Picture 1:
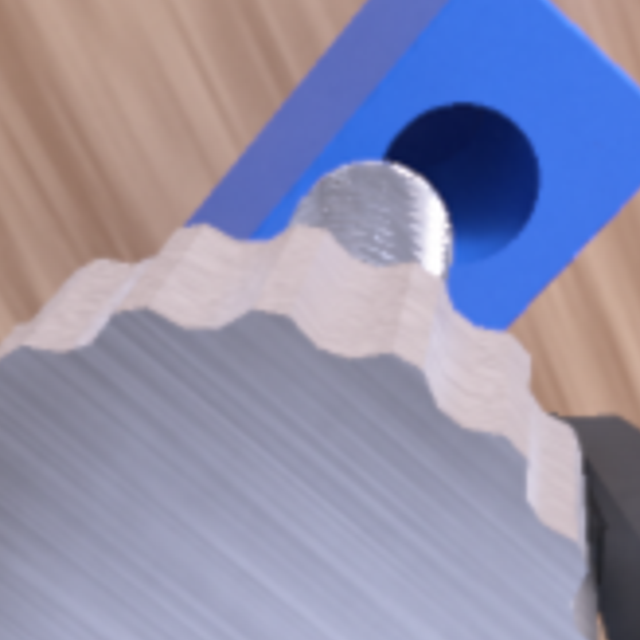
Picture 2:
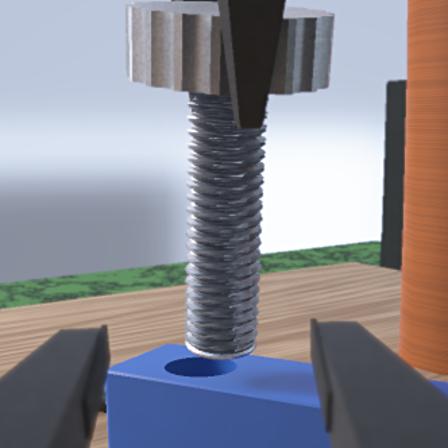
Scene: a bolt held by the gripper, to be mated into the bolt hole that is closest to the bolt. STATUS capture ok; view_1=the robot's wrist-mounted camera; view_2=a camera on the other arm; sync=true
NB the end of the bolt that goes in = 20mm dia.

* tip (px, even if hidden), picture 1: (372, 238)
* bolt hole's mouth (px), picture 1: (458, 186)
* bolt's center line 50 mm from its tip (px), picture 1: (310, 417)
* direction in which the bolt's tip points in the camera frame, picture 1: [0.14, -0.47, 0.87]
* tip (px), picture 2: (220, 345)
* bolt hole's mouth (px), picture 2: (200, 366)
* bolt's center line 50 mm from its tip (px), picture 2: (226, 161)
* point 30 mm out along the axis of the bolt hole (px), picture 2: (198, 262)
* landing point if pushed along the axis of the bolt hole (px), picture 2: (221, 377)
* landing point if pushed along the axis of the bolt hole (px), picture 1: (368, 217)

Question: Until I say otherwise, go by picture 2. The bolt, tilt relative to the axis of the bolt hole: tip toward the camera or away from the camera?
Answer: away

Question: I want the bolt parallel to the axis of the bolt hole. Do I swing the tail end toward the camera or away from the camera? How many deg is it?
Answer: away, 10°

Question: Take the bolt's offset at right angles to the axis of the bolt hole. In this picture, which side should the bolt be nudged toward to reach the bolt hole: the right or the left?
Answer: It should be nudged toward the left.

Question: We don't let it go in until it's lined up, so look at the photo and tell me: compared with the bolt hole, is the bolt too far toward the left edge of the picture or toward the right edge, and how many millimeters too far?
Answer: Toward the right edge, 5.6 mm

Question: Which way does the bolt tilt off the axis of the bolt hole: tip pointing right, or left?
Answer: left

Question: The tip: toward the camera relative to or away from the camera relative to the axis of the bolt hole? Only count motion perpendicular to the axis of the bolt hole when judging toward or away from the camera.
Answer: toward

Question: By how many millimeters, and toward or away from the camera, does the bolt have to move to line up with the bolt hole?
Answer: 10.6 mm away from the camera.
